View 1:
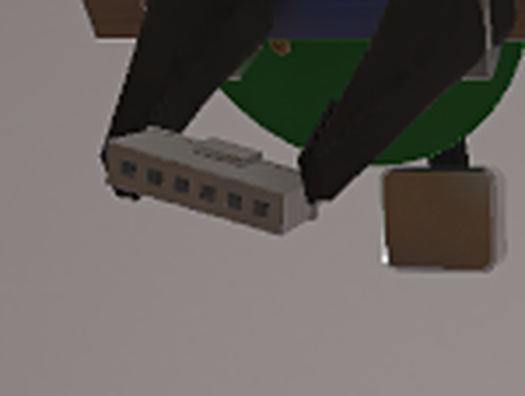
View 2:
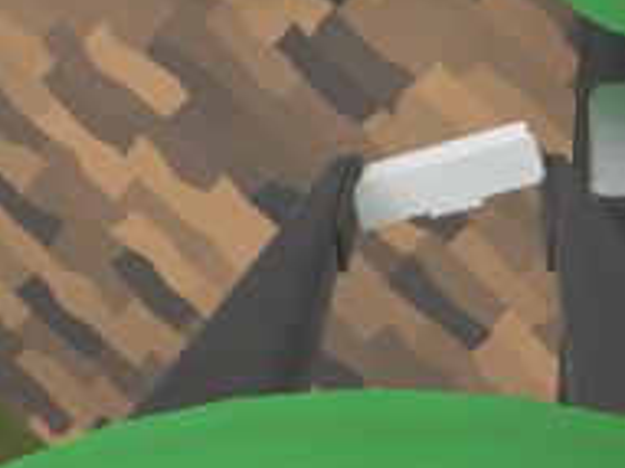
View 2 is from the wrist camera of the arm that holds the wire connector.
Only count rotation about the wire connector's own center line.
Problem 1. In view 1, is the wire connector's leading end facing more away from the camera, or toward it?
toward
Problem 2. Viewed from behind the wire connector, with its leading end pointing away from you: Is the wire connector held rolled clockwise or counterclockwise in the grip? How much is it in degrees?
15.2 degrees counterclockwise
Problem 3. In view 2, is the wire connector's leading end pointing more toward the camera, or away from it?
away
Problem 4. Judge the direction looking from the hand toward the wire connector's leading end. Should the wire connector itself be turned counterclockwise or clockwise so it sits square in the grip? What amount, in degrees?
15.2 degrees clockwise
